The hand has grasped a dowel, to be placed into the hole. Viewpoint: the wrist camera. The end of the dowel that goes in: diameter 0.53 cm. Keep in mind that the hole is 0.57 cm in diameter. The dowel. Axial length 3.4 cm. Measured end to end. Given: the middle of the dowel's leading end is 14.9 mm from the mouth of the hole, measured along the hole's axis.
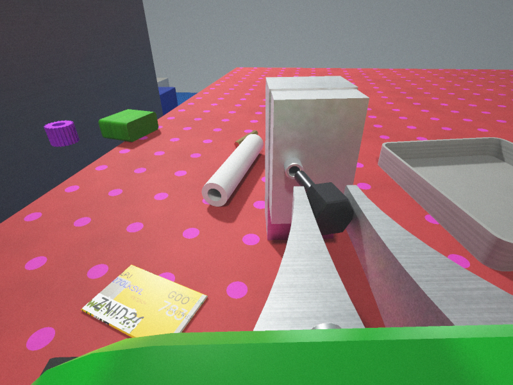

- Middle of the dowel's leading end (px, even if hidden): x=299, y=175
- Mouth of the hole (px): x=294, y=171
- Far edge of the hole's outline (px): x=296, y=176
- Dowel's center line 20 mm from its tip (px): x=318, y=197
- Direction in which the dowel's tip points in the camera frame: [-0.22, -0.48, 0.85]
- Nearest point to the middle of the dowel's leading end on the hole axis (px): x=299, y=186
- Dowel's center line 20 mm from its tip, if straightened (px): x=307, y=199
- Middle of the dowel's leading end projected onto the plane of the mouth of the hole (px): x=294, y=161
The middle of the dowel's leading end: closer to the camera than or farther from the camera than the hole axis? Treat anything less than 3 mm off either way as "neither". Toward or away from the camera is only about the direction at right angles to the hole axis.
Closer
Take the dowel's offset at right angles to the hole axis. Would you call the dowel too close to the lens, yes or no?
Yes
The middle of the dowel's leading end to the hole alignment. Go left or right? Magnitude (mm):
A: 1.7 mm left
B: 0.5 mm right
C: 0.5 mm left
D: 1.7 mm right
A
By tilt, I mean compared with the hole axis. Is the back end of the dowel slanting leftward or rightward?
It slants rightward.
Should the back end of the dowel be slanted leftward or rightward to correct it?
It should be slanted leftward.
